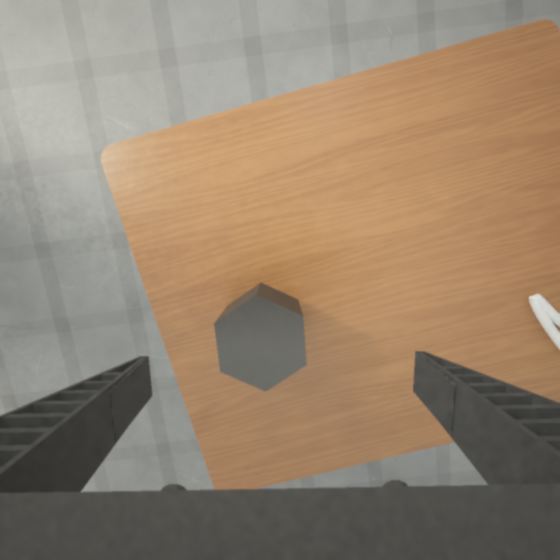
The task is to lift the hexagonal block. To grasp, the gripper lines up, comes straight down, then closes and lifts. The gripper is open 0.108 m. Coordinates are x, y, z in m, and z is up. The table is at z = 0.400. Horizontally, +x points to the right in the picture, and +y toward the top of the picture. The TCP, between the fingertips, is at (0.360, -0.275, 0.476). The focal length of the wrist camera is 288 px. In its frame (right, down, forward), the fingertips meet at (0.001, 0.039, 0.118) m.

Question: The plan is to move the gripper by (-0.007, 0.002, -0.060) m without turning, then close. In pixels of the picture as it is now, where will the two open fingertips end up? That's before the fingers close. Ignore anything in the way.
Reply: (183, 324) and (358, 321)

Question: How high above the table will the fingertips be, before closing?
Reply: 0.016 m

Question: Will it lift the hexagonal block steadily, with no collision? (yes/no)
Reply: yes

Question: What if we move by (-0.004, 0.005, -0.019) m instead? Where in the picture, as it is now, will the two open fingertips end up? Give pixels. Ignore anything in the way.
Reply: (159, 346) and (387, 342)

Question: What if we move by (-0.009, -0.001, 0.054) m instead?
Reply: (3, 495) and (482, 487)
